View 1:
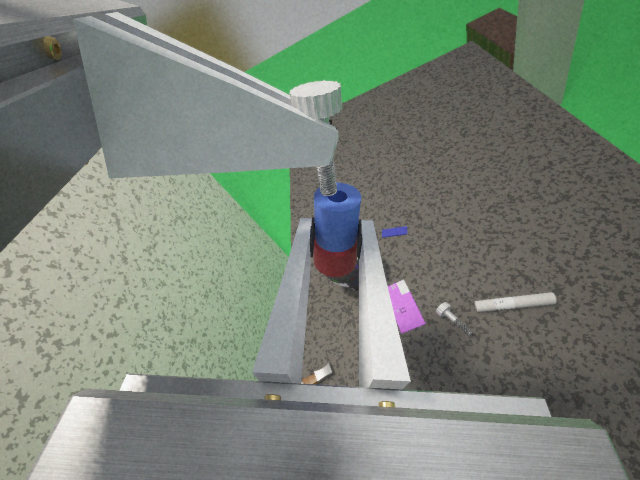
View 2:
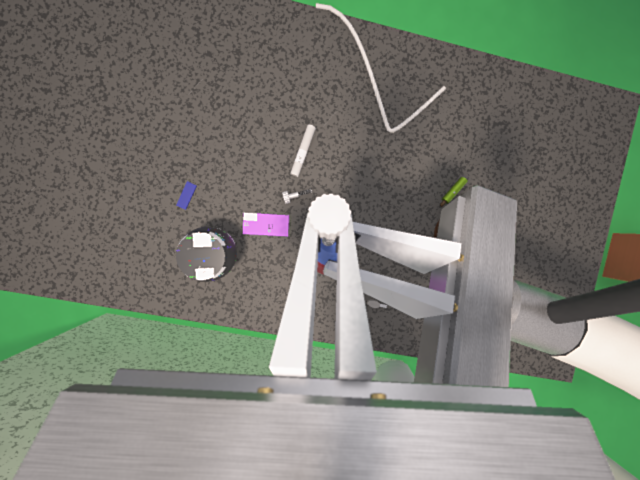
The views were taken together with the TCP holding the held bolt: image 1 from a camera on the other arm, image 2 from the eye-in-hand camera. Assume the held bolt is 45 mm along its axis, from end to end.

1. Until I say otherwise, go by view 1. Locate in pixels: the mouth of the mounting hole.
(337, 196)
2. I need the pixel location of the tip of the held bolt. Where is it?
(328, 191)
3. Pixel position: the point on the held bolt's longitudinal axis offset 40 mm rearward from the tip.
(316, 103)
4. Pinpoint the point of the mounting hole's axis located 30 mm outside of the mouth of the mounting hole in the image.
(339, 135)
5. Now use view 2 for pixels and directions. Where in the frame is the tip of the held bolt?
(328, 240)
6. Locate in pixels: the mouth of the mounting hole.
(333, 235)
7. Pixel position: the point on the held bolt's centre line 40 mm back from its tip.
(329, 217)
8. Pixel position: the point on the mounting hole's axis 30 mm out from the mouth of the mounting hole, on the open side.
(340, 213)
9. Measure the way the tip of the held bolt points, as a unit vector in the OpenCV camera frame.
[0.00, 0.26, 0.97]
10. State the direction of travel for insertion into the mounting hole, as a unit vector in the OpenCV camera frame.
[-0.09, 0.36, 0.93]
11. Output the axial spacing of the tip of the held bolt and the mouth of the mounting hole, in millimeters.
0.8 mm
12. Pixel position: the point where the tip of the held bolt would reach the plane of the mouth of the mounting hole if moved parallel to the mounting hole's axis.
(328, 240)
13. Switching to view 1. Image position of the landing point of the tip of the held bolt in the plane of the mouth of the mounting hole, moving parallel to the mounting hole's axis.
(328, 193)
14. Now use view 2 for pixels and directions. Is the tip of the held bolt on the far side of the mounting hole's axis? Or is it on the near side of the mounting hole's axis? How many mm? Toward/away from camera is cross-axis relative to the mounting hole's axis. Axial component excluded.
Near side, 4.1 mm
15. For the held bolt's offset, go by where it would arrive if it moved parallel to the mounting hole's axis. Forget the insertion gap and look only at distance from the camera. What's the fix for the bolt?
Move it away from the camera.
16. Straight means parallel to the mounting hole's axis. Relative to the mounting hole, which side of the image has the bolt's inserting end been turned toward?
Right
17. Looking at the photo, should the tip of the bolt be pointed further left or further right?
It should be pointed further left.
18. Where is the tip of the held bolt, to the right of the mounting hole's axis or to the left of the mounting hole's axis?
Left
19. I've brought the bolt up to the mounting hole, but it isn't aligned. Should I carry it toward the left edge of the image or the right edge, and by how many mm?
The right edge, 2.2 mm
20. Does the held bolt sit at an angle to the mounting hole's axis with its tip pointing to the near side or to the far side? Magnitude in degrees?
Far side, 7°
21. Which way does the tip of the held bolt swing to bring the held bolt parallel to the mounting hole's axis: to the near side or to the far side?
Near side
